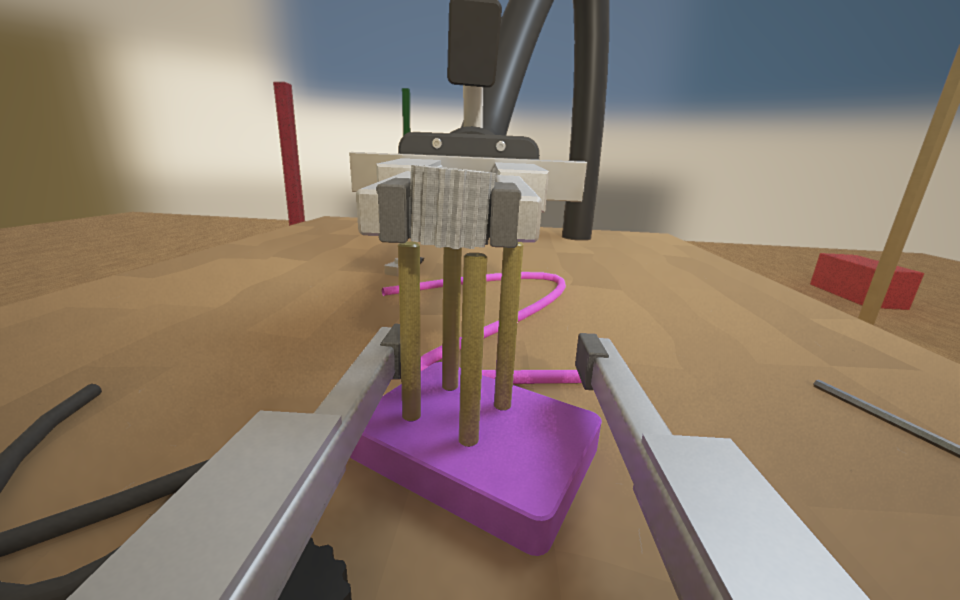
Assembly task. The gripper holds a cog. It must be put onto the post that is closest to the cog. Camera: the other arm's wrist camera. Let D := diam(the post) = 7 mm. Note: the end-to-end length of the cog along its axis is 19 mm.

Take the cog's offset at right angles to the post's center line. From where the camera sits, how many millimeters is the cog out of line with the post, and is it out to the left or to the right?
7.8 mm, to the left
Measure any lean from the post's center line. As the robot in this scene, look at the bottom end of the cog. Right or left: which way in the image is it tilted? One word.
left
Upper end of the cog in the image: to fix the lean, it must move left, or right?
left
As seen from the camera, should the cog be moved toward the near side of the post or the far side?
far
